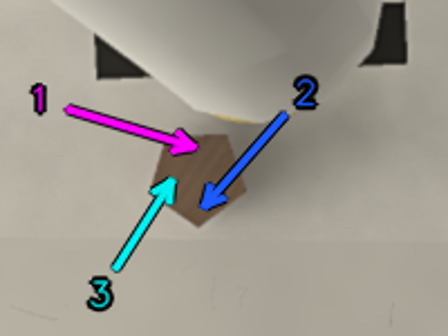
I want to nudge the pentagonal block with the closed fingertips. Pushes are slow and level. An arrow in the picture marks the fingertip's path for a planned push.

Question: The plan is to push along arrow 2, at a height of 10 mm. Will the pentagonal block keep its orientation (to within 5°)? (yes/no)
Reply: no
